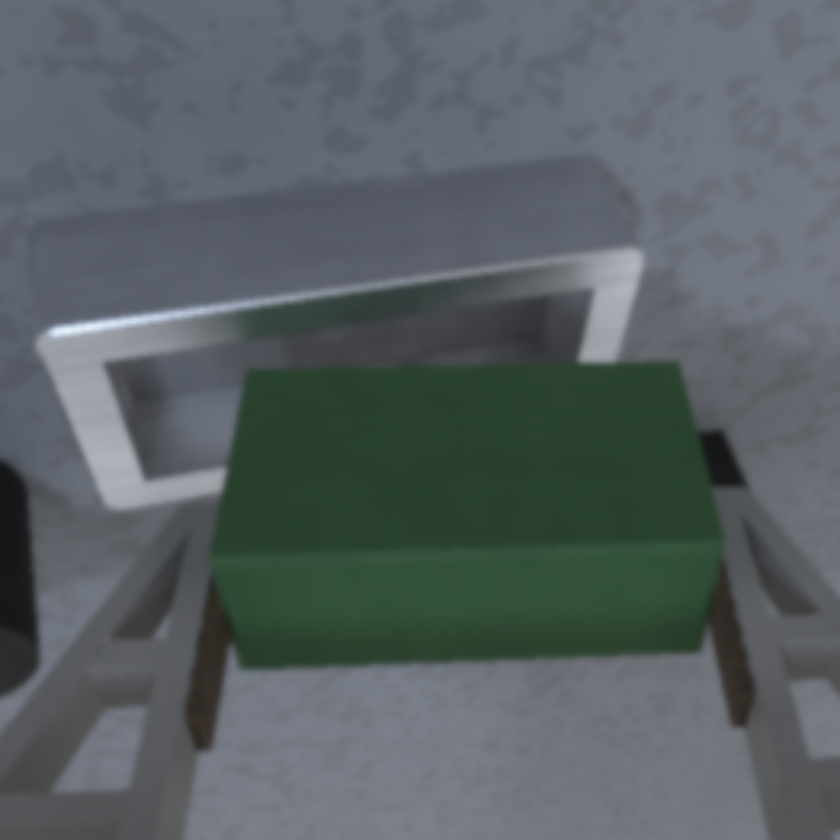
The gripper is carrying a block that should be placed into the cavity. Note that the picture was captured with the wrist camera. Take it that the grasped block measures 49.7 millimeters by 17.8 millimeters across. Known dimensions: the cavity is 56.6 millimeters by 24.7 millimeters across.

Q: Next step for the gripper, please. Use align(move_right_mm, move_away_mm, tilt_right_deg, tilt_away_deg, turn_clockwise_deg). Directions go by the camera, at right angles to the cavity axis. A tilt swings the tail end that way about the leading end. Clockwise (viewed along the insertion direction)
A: align(-10.9, -0.5, 11, 17, 3)
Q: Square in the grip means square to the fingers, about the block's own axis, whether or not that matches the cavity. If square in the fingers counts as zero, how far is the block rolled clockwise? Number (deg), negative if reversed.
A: 0
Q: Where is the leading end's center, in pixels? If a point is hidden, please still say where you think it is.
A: [467, 419]
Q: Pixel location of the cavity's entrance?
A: [365, 386]
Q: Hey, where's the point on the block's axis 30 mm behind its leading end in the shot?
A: [472, 612]
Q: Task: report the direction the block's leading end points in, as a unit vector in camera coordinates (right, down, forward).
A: [-0.07, -0.69, 0.72]
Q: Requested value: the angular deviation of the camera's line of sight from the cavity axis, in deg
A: 54°
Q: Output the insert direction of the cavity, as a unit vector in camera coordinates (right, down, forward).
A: [-0.29, -0.83, 0.48]
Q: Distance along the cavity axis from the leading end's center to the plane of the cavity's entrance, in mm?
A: 8 mm
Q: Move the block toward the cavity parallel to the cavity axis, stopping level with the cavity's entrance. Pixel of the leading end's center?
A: [450, 365]
